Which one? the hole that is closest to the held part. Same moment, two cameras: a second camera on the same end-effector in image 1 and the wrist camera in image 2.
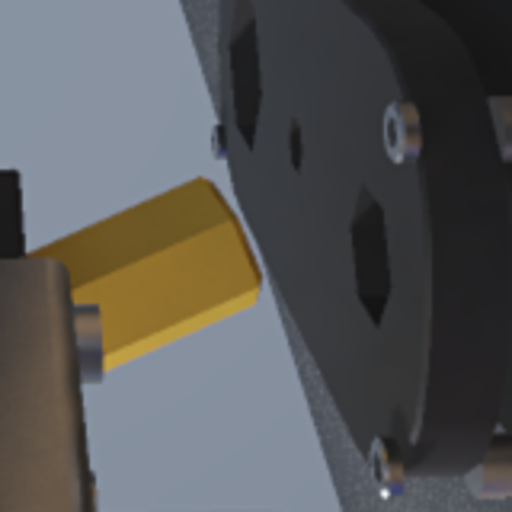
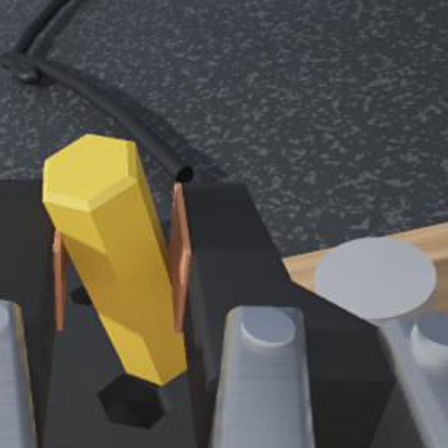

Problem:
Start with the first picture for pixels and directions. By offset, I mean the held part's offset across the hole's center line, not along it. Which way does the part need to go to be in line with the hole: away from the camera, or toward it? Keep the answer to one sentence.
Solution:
It needs to go away from the camera.
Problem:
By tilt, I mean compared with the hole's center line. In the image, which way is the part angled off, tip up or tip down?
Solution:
Tip up
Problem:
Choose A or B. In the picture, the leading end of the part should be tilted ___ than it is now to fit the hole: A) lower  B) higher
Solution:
A
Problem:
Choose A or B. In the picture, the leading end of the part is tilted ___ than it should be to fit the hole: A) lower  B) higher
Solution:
B
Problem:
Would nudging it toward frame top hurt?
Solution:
Yes
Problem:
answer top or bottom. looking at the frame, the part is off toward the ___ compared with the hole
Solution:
top
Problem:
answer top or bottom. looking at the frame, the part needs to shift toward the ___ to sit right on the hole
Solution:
bottom
